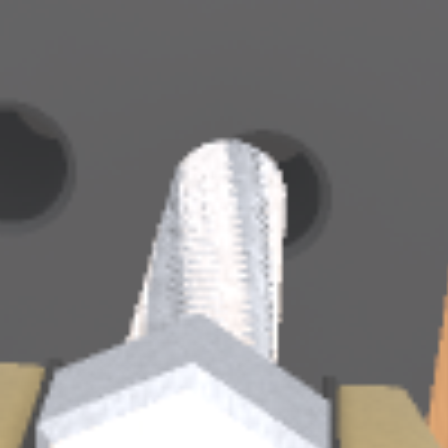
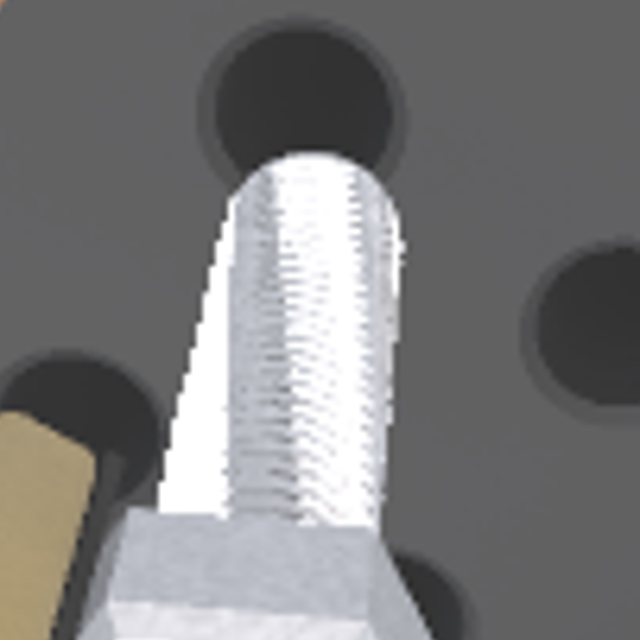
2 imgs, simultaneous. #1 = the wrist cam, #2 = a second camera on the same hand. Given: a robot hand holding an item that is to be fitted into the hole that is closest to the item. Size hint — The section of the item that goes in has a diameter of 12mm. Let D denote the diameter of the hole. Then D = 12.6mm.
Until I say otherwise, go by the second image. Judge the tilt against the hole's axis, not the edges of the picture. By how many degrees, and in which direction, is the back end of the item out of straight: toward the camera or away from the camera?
3°, toward the camera
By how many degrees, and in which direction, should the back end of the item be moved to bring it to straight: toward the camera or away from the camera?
3°, away from the camera
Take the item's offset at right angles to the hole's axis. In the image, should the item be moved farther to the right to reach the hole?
No
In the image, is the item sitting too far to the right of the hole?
Yes
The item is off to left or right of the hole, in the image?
Right
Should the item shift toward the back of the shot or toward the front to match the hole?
Toward the front
